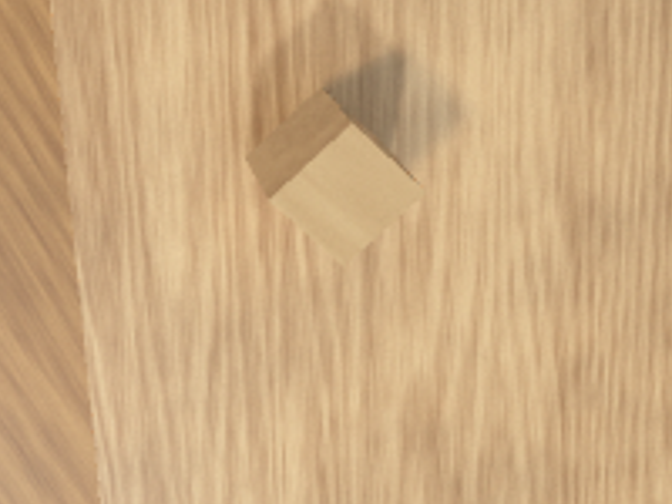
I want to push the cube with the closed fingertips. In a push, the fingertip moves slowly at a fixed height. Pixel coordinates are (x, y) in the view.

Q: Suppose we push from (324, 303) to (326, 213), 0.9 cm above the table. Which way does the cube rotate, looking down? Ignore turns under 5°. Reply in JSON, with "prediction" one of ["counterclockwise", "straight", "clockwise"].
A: {"prediction": "straight"}

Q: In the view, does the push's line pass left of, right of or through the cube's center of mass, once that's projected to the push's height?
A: Through it

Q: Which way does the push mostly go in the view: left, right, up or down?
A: up
